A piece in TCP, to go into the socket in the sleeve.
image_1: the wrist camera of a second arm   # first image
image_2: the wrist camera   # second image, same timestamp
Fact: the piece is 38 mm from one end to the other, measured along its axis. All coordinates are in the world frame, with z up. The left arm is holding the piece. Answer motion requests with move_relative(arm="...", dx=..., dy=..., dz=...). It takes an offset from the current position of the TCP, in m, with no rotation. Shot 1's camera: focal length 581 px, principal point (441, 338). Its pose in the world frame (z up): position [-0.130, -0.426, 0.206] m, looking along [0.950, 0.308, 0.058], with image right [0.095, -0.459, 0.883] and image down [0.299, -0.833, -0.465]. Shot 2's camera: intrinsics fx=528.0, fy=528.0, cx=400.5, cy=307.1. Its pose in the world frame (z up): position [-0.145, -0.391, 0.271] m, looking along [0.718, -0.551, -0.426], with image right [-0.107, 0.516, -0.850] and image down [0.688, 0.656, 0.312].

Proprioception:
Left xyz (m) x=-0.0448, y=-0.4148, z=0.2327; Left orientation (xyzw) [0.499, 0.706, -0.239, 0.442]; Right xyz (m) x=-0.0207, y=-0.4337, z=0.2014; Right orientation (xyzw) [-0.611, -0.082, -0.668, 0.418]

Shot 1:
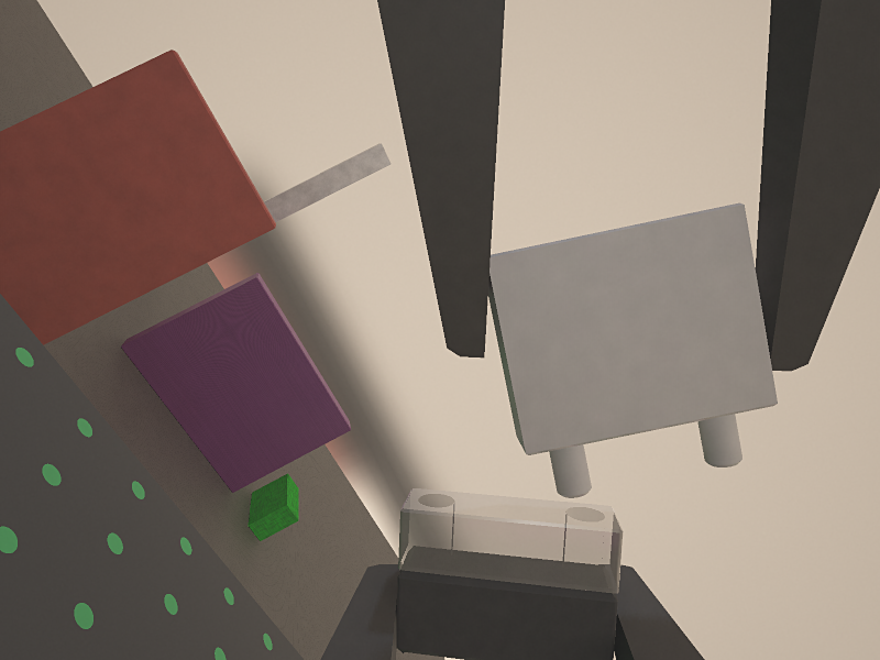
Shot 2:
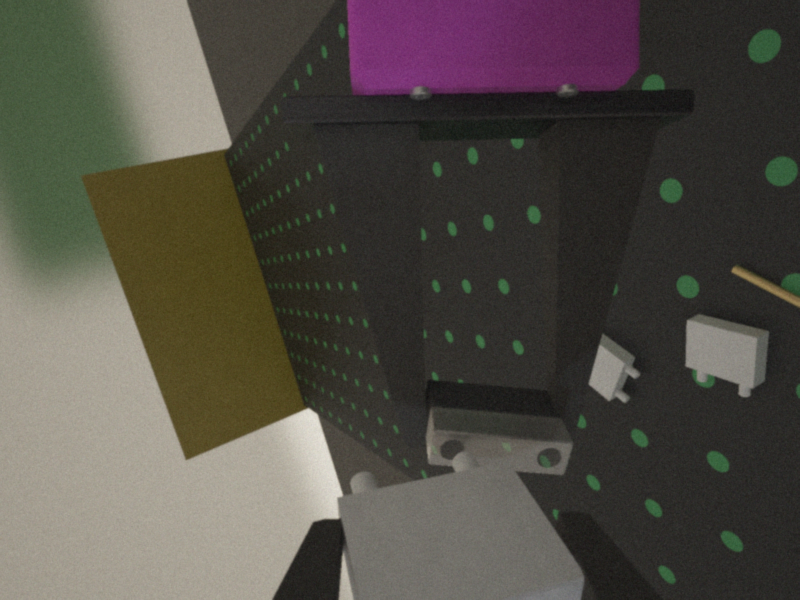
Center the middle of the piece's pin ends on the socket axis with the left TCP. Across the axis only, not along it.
move_relative(arm="left", dx=-0.0009, dy=0.0111, dz=-0.0180)
